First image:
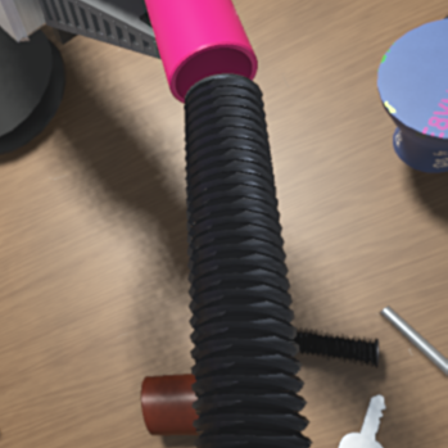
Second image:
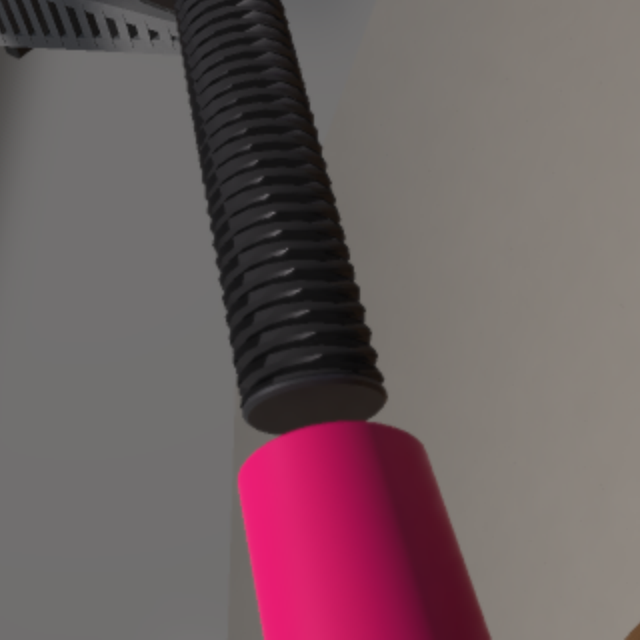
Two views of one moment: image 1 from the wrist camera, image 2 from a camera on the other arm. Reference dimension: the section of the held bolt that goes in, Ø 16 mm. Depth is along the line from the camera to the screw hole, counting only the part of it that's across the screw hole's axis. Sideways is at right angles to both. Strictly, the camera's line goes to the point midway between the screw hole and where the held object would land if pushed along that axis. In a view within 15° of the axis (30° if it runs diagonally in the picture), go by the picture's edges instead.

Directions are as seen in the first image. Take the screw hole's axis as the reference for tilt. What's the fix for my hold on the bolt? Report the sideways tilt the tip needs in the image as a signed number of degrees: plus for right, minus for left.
-10°
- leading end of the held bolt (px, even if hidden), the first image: x=222, y=99
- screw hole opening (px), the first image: x=213, y=77
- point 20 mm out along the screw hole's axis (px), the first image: x=238, y=148
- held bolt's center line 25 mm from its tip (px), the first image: x=230, y=199
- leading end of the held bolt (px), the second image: x=315, y=411
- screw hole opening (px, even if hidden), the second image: x=330, y=468
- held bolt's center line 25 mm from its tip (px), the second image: x=273, y=217
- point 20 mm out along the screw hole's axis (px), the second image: x=290, y=311
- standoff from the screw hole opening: 7 mm
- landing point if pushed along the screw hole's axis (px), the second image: x=330, y=470
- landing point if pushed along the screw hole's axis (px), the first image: x=214, y=77
